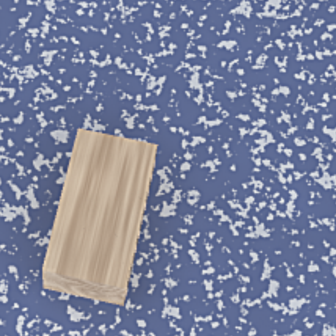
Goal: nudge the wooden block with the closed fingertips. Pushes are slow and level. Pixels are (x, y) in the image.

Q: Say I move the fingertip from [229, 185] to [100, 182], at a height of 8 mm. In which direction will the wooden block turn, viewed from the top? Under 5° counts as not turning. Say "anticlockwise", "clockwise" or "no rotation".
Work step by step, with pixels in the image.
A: In the image, it goes mostly left.
The center of mass is at [100, 216].
The push's line passes above the center of mass.
Pushing left, above the center of mass, turns it counterclockwise.
Answer: anticlockwise
